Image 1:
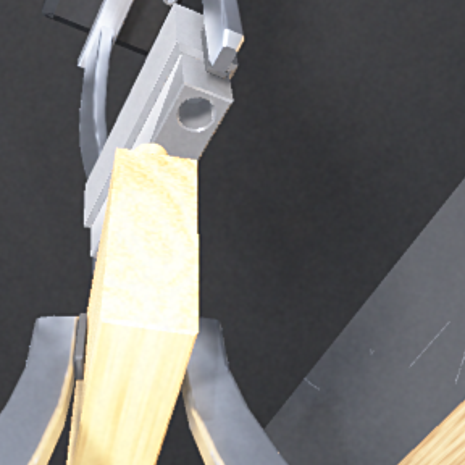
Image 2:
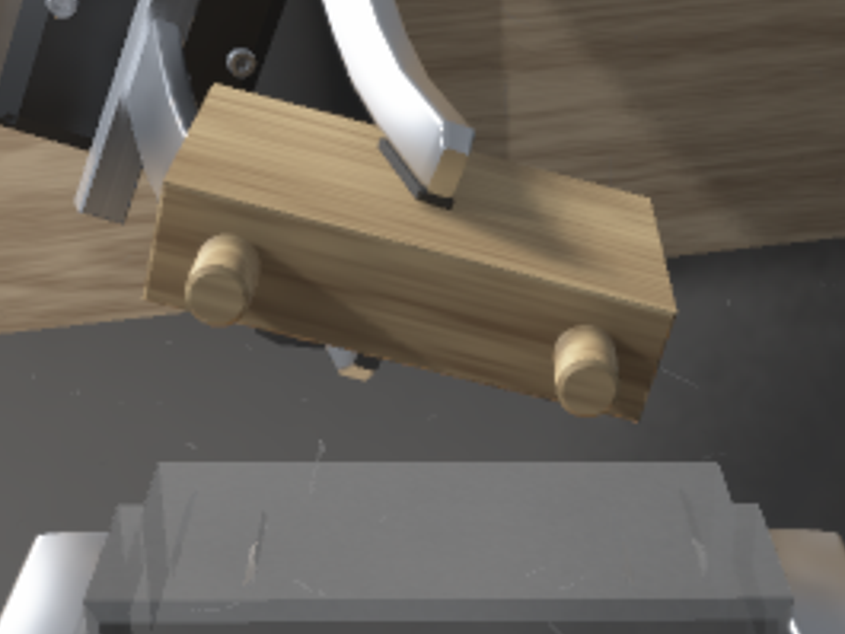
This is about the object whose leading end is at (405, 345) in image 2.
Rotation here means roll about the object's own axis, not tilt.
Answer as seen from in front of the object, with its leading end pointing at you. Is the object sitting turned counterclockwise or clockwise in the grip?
counterclockwise

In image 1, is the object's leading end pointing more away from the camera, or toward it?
away
